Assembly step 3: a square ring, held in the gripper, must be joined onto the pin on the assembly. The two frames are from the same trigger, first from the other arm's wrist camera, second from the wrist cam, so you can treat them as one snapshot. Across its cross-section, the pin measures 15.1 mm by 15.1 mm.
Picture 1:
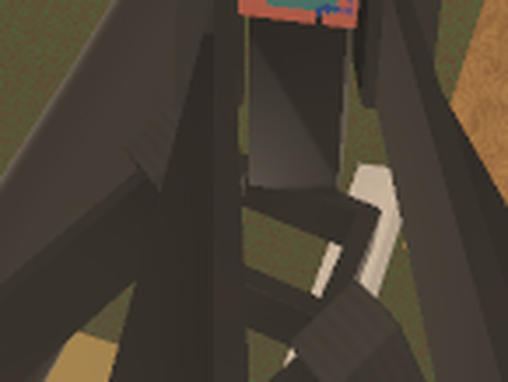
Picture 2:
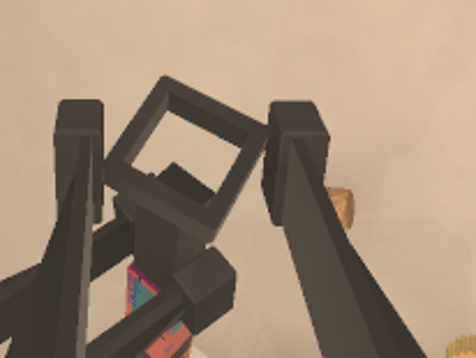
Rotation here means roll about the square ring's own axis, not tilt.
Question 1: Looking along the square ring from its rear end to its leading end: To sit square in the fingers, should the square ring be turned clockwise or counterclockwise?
Counterclockwise
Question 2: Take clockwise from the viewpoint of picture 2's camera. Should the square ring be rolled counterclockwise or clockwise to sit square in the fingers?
Counterclockwise
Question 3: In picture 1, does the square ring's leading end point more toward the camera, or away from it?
Toward
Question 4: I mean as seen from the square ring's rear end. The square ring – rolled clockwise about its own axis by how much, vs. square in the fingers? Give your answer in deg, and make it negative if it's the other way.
31.0
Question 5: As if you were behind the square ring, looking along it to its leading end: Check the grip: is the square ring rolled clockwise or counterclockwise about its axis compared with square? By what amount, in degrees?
Clockwise, 31.0°
